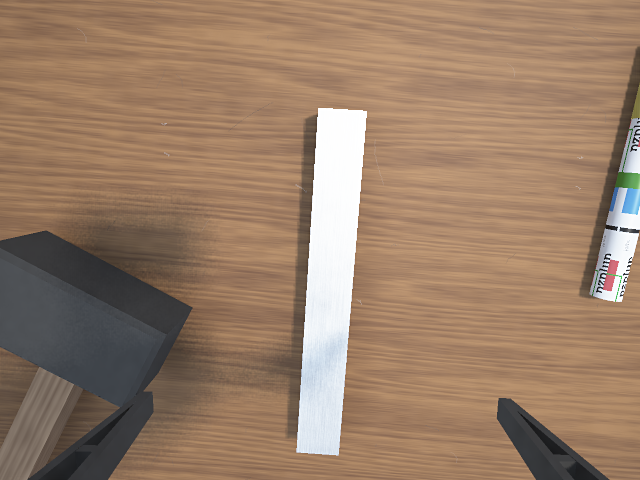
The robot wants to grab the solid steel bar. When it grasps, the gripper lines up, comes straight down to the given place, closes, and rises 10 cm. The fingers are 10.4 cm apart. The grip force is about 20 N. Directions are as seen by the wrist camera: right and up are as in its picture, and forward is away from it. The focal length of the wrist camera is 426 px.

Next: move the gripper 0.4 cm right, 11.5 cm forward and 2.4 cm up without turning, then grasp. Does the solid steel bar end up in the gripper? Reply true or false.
true

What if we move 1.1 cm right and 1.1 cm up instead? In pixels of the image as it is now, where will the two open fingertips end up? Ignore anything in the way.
[187, 366] and [532, 372]

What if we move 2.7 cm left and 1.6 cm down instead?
[63, 455] and [406, 462]

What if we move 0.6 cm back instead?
[145, 409] and [505, 415]

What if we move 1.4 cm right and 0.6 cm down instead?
[198, 421] and [543, 428]

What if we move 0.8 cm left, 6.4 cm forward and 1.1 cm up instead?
[191, 323] and [421, 327]

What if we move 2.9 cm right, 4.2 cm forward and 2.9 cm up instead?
[265, 290] and [525, 294]
